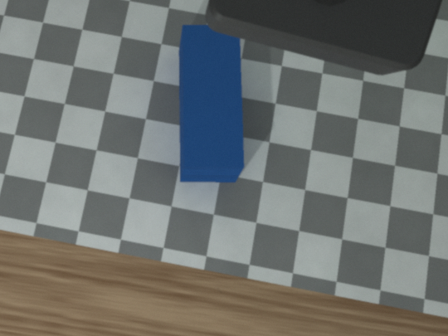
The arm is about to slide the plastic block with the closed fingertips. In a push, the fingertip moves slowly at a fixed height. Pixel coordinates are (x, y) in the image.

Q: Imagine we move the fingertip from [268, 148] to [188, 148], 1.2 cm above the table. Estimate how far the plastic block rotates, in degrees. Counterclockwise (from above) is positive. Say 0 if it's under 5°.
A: -37
